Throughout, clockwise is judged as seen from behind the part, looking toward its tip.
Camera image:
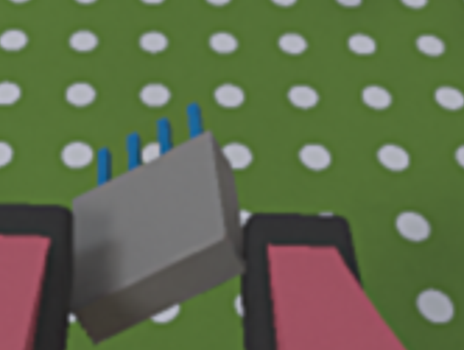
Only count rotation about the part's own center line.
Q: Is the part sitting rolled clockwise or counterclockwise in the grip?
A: counterclockwise
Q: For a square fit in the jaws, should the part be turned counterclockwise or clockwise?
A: clockwise
